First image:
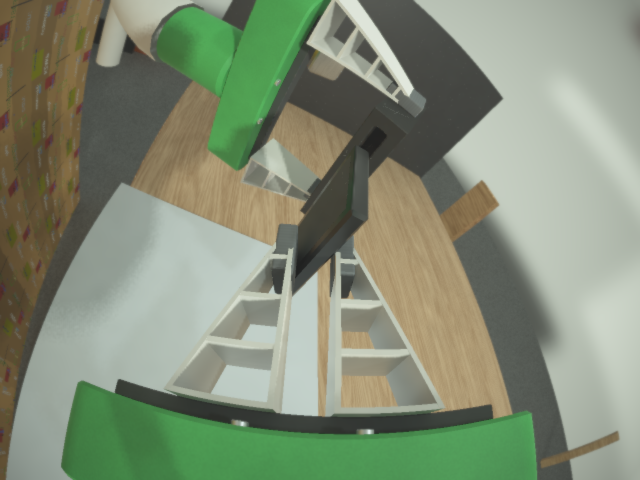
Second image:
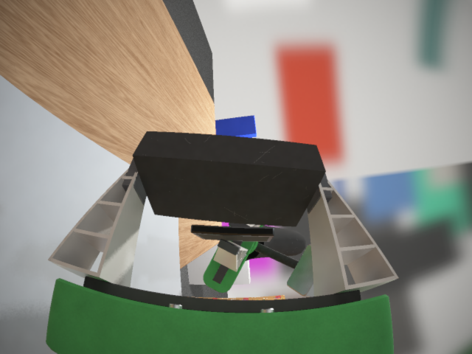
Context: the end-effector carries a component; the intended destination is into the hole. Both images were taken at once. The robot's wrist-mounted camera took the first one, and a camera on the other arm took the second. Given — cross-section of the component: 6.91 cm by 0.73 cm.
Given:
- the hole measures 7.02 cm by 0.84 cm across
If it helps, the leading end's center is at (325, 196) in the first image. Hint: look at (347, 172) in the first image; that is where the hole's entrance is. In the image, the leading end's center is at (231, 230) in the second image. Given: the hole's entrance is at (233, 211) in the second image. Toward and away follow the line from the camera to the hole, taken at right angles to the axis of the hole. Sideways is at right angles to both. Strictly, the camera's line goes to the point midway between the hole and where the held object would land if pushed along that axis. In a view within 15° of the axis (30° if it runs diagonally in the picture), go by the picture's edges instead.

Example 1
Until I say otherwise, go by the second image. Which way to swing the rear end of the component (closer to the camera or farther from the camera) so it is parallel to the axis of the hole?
Closer

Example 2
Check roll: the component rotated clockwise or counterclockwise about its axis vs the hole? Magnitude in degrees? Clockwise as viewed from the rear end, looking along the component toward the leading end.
0 deg

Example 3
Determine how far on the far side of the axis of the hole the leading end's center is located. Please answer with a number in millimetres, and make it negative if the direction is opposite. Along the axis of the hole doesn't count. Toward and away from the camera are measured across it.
0.0

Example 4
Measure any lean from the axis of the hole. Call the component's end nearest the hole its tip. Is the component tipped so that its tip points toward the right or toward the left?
Its tip points toward the left.

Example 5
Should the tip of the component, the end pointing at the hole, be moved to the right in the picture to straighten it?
Yes

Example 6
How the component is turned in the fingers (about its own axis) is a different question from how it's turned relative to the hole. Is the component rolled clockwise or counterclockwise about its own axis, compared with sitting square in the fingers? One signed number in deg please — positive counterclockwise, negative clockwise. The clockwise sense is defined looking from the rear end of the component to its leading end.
-25
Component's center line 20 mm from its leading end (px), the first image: (320, 222)
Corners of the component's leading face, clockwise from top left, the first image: (356, 146), (365, 151), (302, 234), (295, 230)
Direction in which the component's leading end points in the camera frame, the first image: [0.13, -0.73, 0.67]
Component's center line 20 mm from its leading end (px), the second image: (233, 234)
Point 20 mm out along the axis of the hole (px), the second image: (232, 225)
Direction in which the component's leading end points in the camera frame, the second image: [-0.08, -0.41, -0.91]
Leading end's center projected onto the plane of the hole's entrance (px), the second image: (233, 211)
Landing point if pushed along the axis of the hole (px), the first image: (347, 172)
